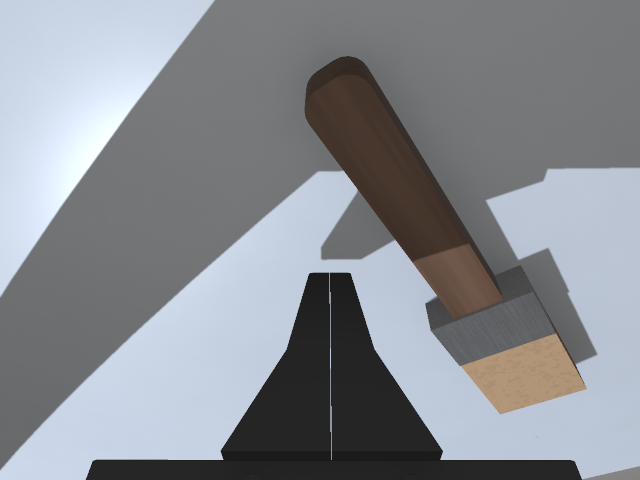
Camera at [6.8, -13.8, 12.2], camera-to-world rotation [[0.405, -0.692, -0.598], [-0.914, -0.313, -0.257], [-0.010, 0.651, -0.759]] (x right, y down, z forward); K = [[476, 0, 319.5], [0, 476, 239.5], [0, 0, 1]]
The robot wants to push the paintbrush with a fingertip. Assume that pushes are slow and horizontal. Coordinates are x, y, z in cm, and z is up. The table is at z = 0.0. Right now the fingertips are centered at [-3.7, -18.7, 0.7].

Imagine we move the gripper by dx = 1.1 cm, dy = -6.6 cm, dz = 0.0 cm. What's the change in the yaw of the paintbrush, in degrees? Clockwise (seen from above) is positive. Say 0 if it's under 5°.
0
